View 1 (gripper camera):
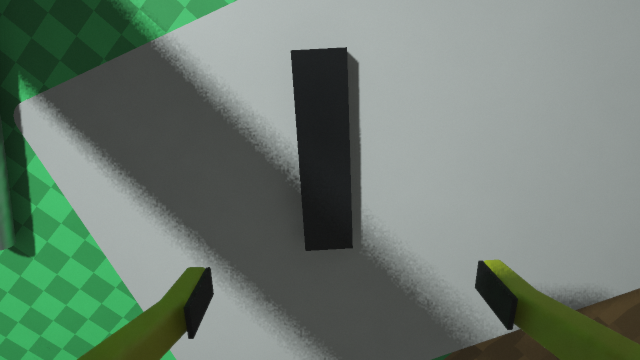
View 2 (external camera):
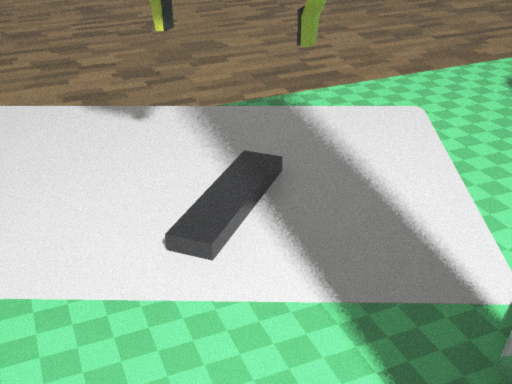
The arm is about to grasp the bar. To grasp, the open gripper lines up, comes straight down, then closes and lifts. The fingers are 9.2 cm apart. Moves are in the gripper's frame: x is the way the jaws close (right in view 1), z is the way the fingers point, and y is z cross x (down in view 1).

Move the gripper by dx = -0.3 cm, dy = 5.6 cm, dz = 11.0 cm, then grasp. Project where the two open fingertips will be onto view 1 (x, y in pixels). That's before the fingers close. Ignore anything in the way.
(261, 260) and (391, 257)

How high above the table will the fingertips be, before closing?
0.5 cm

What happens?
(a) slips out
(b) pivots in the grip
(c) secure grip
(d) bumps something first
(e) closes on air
e

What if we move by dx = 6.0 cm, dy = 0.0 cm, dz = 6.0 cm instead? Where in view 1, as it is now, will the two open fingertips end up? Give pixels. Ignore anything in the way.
(361, 211) and (537, 207)

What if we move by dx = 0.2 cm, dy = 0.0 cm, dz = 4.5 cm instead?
(242, 225) and (435, 221)

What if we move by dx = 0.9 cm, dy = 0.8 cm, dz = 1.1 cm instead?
(247, 282) and (484, 276)
